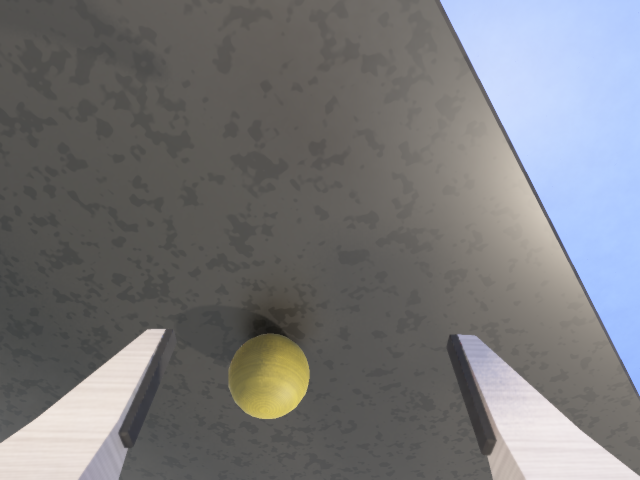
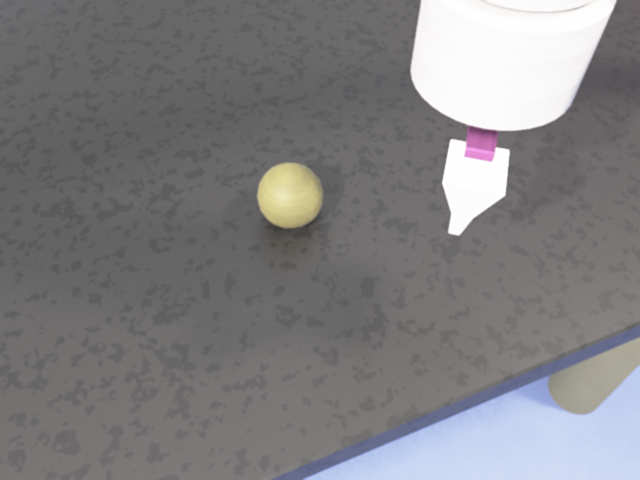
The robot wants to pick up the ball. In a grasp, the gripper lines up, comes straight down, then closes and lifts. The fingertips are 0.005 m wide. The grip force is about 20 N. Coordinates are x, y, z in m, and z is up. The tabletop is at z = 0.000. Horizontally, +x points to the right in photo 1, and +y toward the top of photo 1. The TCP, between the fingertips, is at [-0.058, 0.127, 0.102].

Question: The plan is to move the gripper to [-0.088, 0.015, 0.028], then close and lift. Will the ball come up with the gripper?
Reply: Yes

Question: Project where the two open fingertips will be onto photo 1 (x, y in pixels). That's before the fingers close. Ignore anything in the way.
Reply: [200, 382] and [330, 385]

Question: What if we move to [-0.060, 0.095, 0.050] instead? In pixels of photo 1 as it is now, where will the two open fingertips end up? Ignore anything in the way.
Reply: [224, 298] and [400, 302]

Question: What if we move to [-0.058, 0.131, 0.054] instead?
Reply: [214, 232] and [416, 236]

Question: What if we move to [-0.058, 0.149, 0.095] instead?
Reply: [169, 254] and [453, 259]
